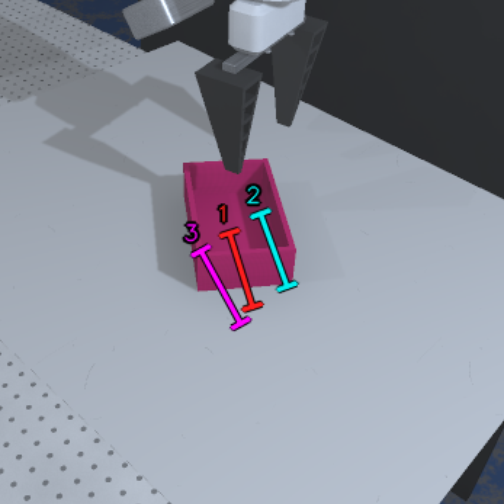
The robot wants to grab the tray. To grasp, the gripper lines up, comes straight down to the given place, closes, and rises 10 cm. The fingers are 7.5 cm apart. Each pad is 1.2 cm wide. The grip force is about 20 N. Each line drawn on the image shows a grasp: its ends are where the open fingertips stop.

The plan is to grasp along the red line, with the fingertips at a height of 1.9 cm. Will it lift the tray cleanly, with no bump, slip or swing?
Yes
